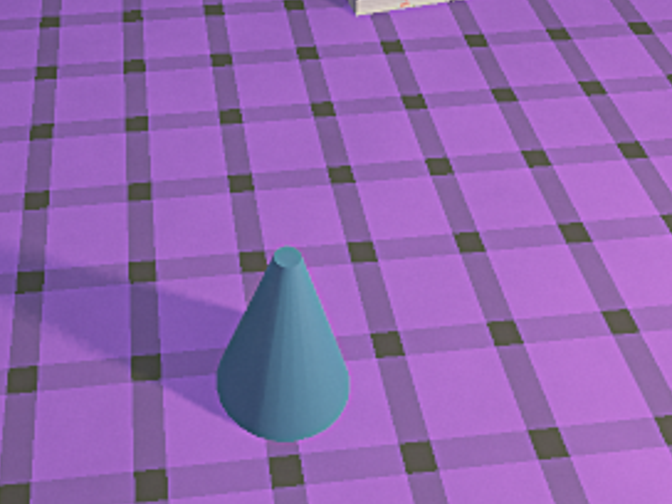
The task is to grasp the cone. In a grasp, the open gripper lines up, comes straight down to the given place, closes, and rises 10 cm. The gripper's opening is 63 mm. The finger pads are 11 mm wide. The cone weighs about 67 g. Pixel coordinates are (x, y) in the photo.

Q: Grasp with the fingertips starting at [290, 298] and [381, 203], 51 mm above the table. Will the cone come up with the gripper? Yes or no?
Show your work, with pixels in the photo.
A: Way in: a finger hits the cone at [279, 249].
Answer: No
